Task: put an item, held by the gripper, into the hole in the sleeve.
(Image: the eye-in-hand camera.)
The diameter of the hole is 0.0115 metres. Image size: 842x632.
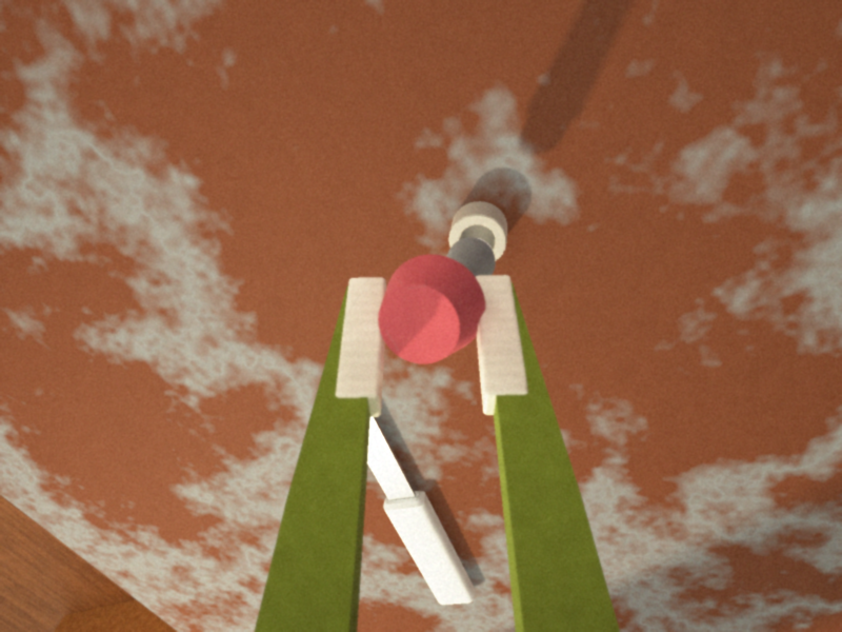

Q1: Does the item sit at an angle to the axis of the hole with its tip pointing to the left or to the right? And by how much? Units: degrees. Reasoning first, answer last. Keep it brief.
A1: Tip at (475, 255)
50 mm back along its center line: (430, 310)
If it were straight, that would be at (461, 359)
The difference has a component of 37.4 px to the left
At about 4.43 px/mm, that's 37.4 / 4.43 = 8.4 mm
Its rear end leans asin(8.4 / 50) = 10° that way, so its tip points to the right
Answer: Right, 10°
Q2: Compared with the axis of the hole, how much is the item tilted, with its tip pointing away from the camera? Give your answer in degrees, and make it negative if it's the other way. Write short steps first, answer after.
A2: Tip at (475, 255)
50 mm back along its center line: (430, 310)
If it were straight, that would be at (461, 359)
The difference has a component of 38.9 px nearer to the camera
At about 3.56 px/mm, that's 38.9 / 3.56 = 10.9 mm
Its rear end leans asin(10.9 / 50) = 13° that way, so its tip points further from the camera
Answer: +13
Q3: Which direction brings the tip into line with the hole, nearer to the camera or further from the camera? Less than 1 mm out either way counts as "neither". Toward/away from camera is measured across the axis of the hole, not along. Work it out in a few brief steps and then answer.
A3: Tip at (475, 255), hole at (477, 241)
Gap along the axis ≈ 13.4 mm
Pushed straight in, it lands at (478, 235)
Its miss has a component of 5.5 px nearer to the camera
Scale that way ≈ 2.81 px/mm
Offset = 5.5 / 2.81 = 2.0 mm
Answer: Further
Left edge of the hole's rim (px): (459, 239)
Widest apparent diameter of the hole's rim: 36 px
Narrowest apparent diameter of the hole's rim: 32 px
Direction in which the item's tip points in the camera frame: [0.28, -0.33, 0.90]
